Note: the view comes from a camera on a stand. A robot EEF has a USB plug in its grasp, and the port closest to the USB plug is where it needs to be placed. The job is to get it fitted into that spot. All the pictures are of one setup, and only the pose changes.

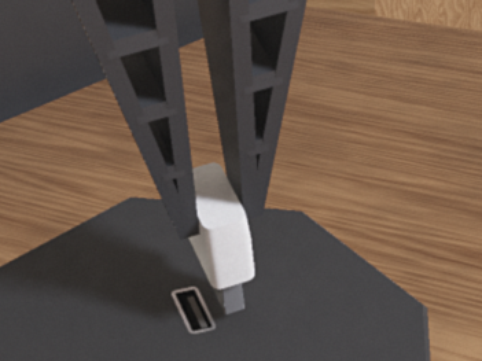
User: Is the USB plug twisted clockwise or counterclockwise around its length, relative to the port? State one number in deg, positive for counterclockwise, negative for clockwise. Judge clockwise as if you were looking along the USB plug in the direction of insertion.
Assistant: 0
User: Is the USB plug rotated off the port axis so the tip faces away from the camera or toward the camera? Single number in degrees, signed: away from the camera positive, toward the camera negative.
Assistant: 3
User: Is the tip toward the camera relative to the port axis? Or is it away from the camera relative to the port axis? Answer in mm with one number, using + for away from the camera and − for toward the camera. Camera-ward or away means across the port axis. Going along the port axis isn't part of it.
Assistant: 1
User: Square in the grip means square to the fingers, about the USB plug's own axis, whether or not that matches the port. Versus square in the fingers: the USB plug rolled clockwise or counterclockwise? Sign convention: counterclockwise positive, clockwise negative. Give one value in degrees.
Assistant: 0

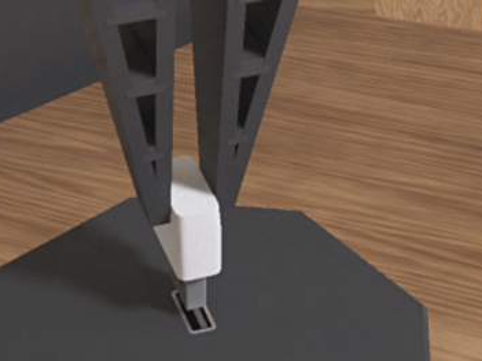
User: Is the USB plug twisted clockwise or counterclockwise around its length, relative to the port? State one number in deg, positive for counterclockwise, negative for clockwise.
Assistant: 0
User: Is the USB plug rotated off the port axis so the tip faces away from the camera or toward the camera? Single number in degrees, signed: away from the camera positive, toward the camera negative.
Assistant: 0
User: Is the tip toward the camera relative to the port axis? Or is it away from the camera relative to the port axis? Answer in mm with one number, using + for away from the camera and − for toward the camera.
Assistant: 3
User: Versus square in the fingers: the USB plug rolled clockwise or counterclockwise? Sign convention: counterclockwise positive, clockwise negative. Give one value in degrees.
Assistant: 0
